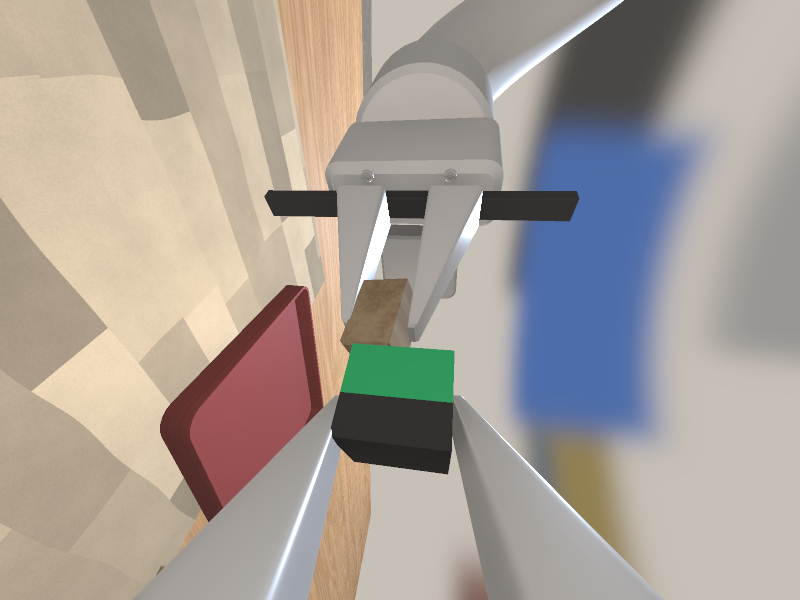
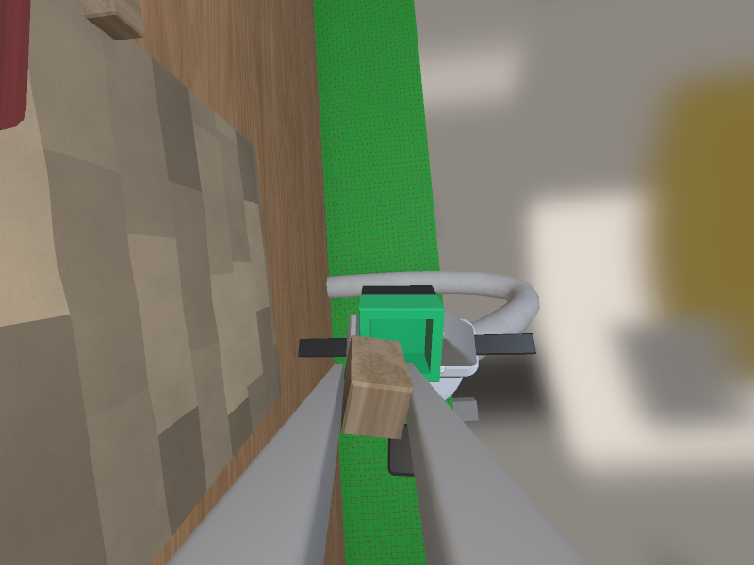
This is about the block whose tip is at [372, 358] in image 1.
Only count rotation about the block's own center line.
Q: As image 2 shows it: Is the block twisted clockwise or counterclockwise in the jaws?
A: clockwise

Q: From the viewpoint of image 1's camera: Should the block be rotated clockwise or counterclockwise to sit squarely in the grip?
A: clockwise

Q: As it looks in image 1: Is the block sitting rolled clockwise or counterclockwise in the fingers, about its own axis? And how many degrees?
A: counterclockwise, 11 degrees

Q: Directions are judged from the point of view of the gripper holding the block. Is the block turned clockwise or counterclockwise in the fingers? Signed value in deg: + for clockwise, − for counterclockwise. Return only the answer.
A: +11

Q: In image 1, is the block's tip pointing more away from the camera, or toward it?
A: toward
